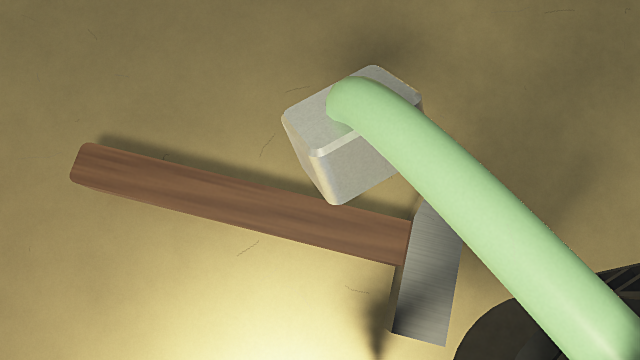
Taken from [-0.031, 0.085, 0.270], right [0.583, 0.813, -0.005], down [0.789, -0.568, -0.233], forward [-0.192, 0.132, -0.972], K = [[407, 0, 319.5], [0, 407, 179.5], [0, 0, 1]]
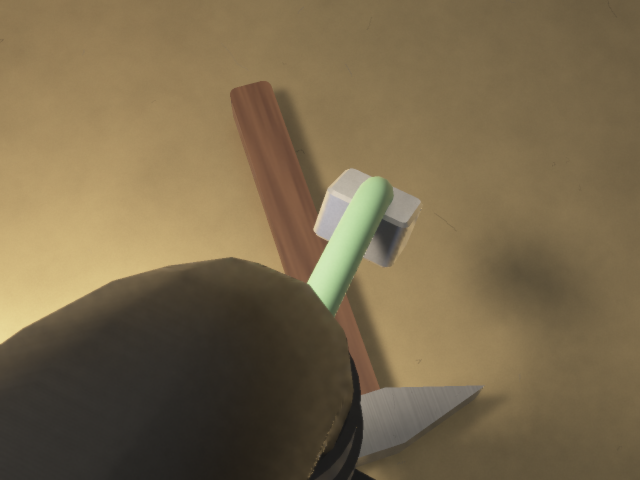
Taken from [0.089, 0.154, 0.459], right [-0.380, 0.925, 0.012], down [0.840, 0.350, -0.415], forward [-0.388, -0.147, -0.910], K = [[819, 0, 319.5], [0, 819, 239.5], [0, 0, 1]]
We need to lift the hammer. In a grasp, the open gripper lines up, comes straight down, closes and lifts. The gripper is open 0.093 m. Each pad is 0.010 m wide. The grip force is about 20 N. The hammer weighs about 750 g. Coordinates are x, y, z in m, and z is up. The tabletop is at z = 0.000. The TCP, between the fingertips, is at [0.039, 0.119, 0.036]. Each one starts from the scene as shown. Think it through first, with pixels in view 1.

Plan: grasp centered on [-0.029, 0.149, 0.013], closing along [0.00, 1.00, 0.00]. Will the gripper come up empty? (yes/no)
Open fingertips: [346, 262] and [461, 177]
Their height above the table: 0.013 m
Way in: clear.
The fingers overlap it by 0.017 m from their tips.
They meet a corner or a slope.
That's too steep for friction to hold.
Answer: yes

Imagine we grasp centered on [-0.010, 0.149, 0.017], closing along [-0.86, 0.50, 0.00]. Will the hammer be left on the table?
Open fingertips: [414, 170] and [438, 322]
Their height above the table: 0.017 m
Way in: a finger hits the hammer at [448, 324].
Answer: Yes.
